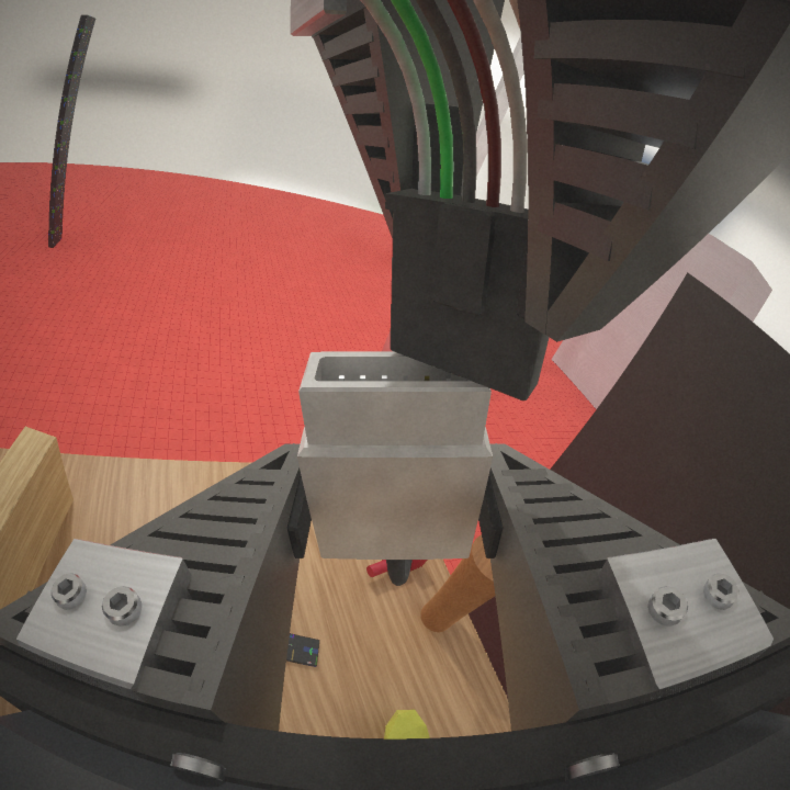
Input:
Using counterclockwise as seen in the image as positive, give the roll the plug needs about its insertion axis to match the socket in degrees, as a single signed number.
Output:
34
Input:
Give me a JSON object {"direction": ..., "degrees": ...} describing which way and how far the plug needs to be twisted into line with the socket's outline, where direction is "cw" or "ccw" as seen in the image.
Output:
{"direction": "ccw", "degrees": 34}
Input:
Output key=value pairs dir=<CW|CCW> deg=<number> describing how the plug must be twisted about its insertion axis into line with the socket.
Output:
dir=CCW deg=34
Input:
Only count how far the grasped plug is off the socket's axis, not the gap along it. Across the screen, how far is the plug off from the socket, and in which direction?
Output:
9.2 mm to the right
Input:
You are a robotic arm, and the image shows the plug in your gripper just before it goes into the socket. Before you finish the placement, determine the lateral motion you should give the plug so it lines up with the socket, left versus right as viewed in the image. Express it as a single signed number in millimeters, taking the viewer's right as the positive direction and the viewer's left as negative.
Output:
-9.2 mm
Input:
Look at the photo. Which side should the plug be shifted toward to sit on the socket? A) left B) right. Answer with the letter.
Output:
A
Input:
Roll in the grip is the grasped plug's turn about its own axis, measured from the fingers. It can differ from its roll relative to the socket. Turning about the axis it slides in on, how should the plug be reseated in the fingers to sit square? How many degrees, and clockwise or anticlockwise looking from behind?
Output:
28 degrees clockwise
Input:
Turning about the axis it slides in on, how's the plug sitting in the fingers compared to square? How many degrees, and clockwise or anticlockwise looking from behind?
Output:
28 degrees anticlockwise
